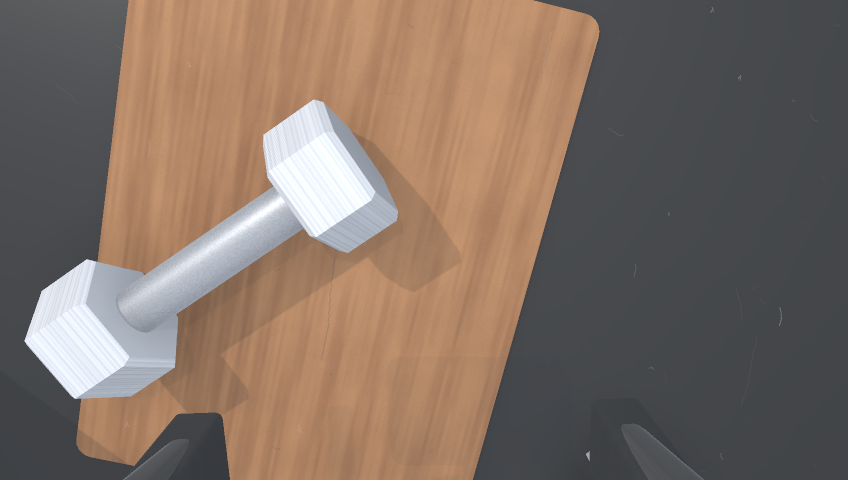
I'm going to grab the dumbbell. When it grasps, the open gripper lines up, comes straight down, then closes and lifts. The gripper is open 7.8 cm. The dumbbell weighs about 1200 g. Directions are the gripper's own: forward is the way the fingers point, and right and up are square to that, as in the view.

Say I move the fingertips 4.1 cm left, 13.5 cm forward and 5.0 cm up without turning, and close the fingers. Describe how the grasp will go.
It slips out of the fingers as they lift.

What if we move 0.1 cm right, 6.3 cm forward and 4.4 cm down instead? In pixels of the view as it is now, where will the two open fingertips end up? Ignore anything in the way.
[304, 459] and [534, 452]

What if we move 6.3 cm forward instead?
[292, 337] and [532, 329]

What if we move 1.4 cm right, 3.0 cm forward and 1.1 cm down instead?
[319, 420] and [608, 410]
